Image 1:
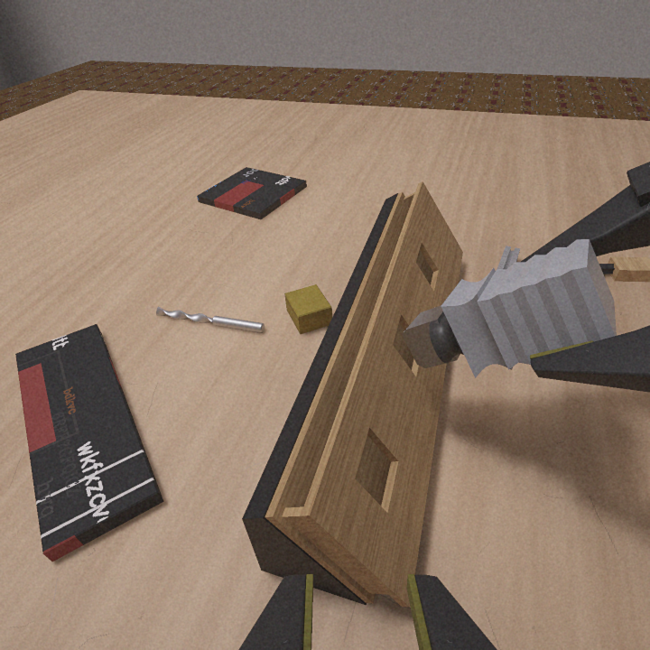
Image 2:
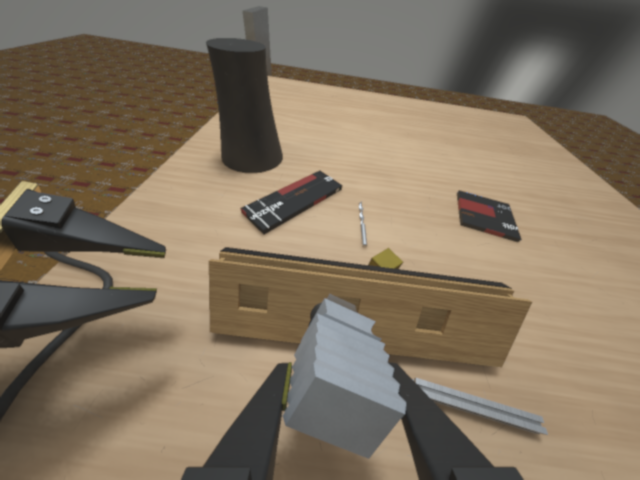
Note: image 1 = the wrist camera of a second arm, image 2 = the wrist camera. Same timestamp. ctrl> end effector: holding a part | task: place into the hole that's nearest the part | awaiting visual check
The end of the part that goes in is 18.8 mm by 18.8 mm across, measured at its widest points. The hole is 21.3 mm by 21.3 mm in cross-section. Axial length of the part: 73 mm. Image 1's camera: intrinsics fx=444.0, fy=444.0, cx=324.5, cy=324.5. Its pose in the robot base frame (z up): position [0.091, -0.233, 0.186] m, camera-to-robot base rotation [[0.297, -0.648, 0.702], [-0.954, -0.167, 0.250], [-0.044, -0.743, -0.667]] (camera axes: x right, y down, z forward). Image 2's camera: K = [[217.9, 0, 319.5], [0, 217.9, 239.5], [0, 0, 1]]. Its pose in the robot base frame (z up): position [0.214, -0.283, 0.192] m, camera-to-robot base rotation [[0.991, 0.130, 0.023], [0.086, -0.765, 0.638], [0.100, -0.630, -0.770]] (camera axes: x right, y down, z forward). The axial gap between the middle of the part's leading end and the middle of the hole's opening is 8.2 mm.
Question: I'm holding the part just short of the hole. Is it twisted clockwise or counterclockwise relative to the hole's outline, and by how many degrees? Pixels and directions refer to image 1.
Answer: Clockwise, 19 degrees.

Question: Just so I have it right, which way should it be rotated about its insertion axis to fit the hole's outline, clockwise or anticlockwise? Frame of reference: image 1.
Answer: Anticlockwise

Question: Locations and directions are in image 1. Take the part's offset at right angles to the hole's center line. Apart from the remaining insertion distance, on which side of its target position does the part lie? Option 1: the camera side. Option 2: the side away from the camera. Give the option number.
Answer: 1

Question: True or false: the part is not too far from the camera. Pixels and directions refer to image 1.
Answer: True

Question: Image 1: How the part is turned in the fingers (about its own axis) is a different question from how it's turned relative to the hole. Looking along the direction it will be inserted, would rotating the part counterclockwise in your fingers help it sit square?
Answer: Yes

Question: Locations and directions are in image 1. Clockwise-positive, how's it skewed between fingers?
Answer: +26°

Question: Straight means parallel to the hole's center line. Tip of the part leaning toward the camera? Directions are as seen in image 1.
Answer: No

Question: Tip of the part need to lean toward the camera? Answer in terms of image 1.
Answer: Yes
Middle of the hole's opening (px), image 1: (408, 345)
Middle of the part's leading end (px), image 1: (415, 342)
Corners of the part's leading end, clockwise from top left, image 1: (413, 320), (427, 349), (416, 364), (401, 334)
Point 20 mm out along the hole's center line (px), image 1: (448, 333)
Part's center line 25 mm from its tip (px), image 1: (468, 325)
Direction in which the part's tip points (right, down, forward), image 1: [-0.74, 0.29, 0.60]
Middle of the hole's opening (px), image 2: (343, 309)
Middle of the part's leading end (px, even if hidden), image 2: (335, 307)
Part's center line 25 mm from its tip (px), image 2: (337, 331)
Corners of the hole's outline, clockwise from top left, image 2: (331, 295), (361, 298), (355, 323), (327, 320)
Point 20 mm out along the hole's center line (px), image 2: (346, 328)
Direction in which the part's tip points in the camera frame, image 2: [0.03, -0.25, 0.97]
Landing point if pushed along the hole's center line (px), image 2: (335, 301)
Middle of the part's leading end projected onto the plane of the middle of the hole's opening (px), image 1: (399, 346)
